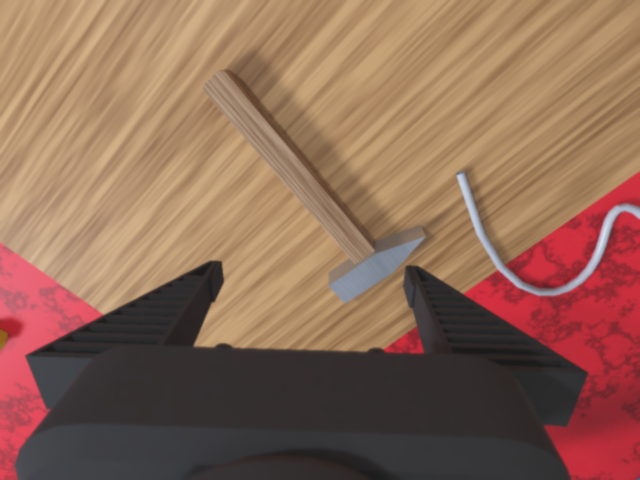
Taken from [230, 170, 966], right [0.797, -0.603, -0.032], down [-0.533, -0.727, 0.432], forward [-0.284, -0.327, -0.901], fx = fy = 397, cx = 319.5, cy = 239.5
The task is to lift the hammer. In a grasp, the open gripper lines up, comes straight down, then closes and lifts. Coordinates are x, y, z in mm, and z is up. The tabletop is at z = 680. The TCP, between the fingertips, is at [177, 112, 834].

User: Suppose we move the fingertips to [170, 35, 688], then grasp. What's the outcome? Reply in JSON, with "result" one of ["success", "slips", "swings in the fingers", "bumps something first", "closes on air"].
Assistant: {"result": "success"}

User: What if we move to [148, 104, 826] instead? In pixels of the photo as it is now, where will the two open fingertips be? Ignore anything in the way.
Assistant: [191, 308] and [352, 313]

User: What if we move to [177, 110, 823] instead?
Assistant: [233, 262] and [402, 266]
